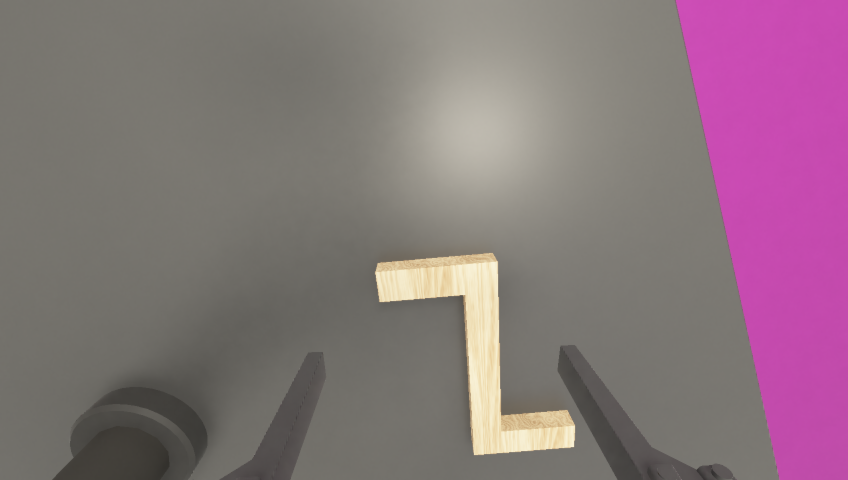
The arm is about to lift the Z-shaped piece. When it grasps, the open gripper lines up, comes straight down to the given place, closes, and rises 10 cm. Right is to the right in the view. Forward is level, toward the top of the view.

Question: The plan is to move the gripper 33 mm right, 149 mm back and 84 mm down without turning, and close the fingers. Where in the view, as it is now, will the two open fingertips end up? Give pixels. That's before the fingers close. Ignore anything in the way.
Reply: [408, 451] and [537, 447]

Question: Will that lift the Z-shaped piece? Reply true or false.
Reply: false

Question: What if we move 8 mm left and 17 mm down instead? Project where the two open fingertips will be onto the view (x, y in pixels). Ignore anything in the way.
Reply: [316, 342] and [529, 336]

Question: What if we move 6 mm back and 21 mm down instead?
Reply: [336, 347] and [541, 341]

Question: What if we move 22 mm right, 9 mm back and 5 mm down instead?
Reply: [376, 373] and [599, 367]

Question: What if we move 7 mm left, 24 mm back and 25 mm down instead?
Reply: [327, 372] and [523, 366]

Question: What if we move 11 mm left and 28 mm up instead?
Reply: [276, 416] and [558, 408]

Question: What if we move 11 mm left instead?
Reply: [299, 365] and [533, 358]

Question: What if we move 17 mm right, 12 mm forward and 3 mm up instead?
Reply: [360, 346] and [604, 339]
